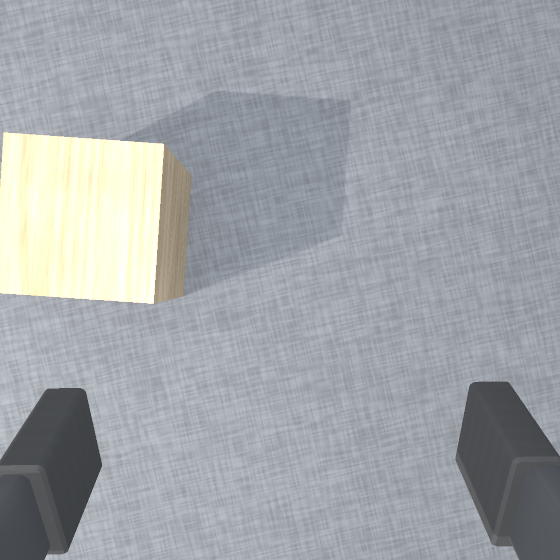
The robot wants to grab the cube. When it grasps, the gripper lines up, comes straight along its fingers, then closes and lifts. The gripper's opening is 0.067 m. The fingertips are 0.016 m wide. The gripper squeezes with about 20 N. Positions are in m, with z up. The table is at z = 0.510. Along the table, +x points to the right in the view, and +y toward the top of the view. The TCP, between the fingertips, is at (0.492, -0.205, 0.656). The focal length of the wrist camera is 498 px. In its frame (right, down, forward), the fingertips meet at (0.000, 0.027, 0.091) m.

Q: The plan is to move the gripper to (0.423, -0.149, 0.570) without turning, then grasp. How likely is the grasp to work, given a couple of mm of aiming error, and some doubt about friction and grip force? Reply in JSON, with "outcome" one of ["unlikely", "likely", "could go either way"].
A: {"outcome": "could go either way"}
